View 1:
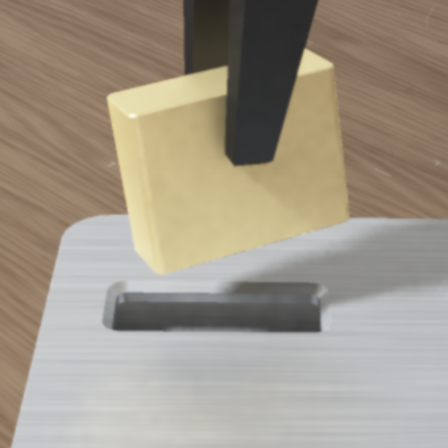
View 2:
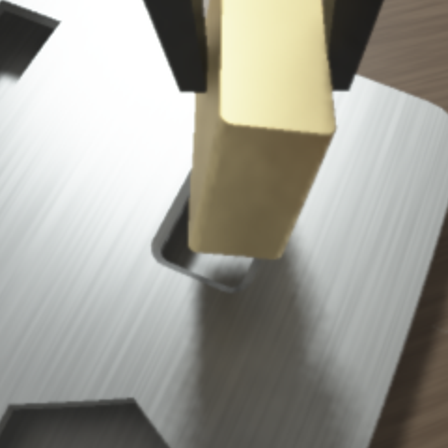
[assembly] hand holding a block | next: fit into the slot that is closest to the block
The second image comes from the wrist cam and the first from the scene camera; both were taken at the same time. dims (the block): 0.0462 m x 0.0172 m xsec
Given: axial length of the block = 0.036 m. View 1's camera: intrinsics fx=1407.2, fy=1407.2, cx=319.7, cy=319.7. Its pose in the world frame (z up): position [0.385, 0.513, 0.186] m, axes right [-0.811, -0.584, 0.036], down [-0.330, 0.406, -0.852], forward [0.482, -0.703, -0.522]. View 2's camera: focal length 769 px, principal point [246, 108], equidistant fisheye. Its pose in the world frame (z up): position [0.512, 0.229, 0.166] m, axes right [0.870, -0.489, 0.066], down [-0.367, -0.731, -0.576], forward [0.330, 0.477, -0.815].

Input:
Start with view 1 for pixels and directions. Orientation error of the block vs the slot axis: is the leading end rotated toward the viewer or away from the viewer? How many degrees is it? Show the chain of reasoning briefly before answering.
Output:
Leading end at [243, 234]
30 mm back along its center line: [224, 106]
If it were straight, that would be at [244, 109]
The difference has a component of 3.9 px away from the viewer
At about 1.87 px/mm, that's 3.9 / 1.87 = 2.1 mm
Its tail end leans asin(2.1 / 30) = 4° that way, so its leading end points toward the viewer
Final answer: toward, 4 degrees

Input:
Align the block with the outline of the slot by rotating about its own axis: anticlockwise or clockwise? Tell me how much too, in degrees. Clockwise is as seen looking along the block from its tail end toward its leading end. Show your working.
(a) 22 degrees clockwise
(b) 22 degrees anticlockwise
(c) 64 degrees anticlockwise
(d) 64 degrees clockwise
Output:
Across its leading end, its midline runs from [145, 262] to [336, 208]
Matched to the slot, that would run from [140, 246] to [346, 222]
So it's rolled about 22° anticlockwise
Final answer: a

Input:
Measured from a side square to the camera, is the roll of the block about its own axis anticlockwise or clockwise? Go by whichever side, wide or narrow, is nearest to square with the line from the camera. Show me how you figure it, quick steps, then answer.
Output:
Across its leading end, its midline runs from [145, 262] to [336, 208]
Square to the camera, that would run from [140, 249] to [345, 219]
So it's rolled about 18° anticlockwise
Final answer: anticlockwise

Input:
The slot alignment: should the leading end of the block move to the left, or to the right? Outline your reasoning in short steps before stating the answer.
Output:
Leading end at [243, 234], slot at [217, 305]
Gap along the axis ≈ 18.6 mm
Pushed straight in, it lands at [242, 306]
Its miss has a component of 24.8 px to the right
Scale that way ≈ 4.37 px/mm
Offset = 24.8 / 4.37 = 5.7 mm
Final answer: left

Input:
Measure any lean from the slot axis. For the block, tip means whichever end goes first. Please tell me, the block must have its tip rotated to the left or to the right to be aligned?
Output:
To the left.
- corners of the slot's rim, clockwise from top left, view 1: [116, 284], [319, 286], [323, 328], [110, 326]
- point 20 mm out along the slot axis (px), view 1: [217, 228]
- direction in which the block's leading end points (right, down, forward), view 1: [0.11, 0.88, 0.47]
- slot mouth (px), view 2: [241, 179]
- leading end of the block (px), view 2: [235, 154]
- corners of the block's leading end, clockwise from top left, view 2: [195, 64], [274, 73], [283, 260], [187, 252]
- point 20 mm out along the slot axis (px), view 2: [247, 128]
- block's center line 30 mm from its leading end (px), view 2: [266, 45]
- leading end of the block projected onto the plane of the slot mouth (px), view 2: [231, 199]

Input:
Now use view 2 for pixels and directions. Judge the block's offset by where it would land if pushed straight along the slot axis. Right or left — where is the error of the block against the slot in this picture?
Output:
Left

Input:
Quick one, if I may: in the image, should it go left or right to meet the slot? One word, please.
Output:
right
